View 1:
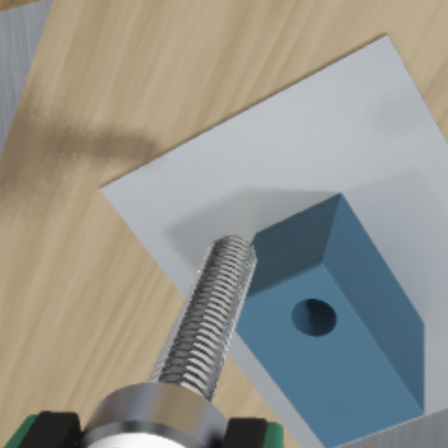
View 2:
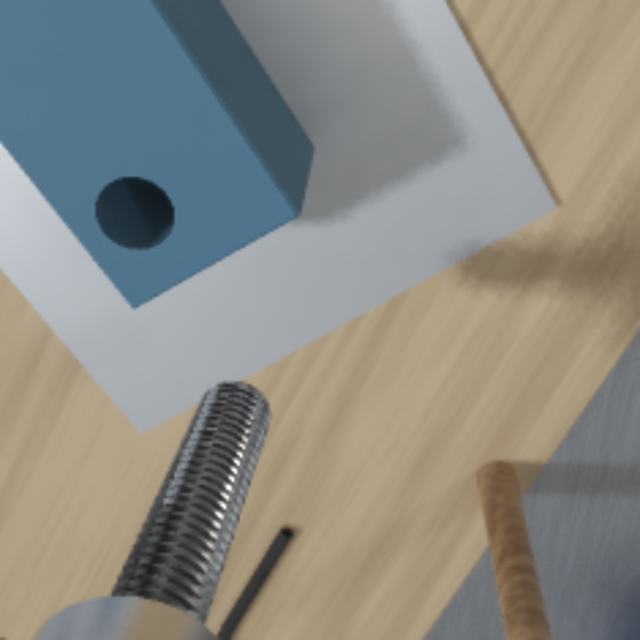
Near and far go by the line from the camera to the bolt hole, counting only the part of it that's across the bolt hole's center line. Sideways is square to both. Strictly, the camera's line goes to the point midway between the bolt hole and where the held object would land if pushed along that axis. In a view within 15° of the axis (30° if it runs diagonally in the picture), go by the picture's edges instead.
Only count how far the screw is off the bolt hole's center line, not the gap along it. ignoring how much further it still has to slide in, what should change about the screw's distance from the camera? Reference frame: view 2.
make it closer
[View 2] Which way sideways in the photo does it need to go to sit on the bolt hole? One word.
left
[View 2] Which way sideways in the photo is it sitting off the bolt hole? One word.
right
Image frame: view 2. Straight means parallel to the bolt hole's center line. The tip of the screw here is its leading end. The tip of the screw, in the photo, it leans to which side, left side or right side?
right
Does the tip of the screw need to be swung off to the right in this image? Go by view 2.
No.
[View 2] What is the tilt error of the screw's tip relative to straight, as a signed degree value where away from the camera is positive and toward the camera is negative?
-2°
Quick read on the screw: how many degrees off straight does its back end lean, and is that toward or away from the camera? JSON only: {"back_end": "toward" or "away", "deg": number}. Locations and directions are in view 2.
{"back_end": "away", "deg": 2}
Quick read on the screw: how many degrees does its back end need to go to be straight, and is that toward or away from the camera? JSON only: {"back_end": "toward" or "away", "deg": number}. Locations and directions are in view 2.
{"back_end": "toward", "deg": 2}
